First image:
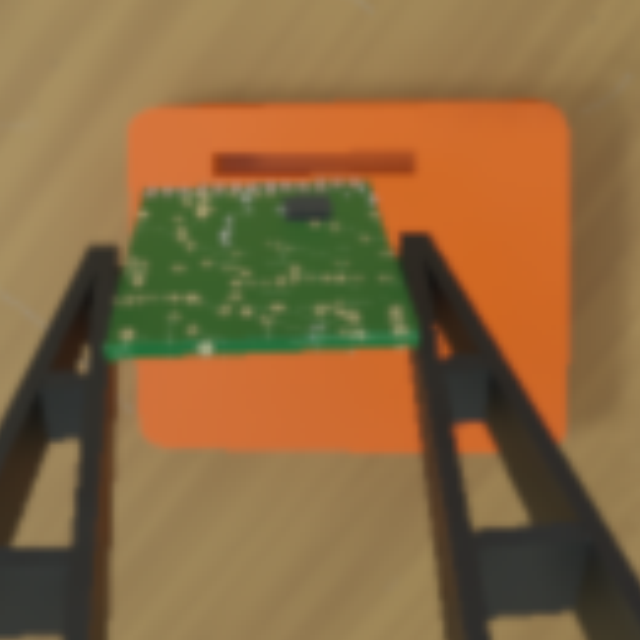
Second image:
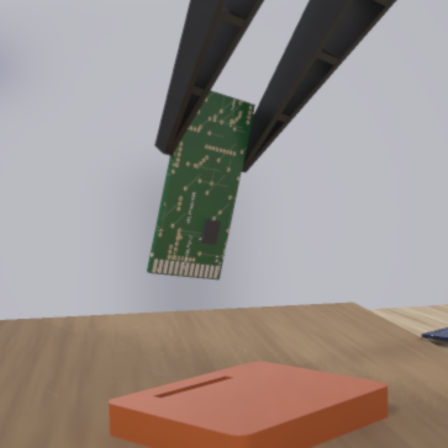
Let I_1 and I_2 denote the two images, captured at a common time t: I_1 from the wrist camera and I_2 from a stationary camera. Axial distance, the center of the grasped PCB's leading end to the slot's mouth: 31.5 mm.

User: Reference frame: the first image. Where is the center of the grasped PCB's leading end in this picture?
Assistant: x=256, y=189
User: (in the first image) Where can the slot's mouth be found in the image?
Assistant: x=312, y=163
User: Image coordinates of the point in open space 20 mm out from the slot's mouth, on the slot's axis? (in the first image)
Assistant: x=291, y=180
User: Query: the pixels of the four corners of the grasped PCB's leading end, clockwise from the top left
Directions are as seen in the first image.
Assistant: x=142, y=187, x=369, y=178, x=369, y=190, x=143, y=200
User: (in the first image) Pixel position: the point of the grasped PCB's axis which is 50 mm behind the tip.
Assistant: x=262, y=340
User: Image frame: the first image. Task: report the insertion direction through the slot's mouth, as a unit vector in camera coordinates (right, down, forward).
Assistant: [0.17, -0.12, 0.98]
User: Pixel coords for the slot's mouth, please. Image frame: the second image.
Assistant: x=194, y=386
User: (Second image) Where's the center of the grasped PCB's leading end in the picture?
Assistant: x=184, y=276
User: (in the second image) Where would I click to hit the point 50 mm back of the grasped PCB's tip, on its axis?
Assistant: x=220, y=99
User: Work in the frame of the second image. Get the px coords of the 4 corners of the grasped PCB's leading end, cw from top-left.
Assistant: x=146, y=272, x=215, y=278, x=219, y=280, x=150, y=273
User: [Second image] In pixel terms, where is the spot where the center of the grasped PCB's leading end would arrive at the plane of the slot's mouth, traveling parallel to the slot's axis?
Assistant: x=188, y=388
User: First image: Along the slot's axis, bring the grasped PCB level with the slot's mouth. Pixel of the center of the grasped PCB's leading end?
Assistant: x=295, y=162
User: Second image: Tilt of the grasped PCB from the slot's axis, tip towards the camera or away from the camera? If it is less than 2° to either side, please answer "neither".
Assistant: neither
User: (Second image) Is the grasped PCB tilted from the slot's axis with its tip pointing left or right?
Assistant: left
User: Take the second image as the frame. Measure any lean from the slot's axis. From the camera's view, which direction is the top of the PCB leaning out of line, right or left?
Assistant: Right
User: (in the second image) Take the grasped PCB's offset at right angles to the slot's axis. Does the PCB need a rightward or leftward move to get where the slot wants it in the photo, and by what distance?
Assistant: Rightward, 1.9 mm
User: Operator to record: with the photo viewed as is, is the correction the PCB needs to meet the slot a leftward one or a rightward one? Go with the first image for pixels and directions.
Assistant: Rightward
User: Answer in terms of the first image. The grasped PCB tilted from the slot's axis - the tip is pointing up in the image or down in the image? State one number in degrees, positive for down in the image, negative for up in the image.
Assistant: -8
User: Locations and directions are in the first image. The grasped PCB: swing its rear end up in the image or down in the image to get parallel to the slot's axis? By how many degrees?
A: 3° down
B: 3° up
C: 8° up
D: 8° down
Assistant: C
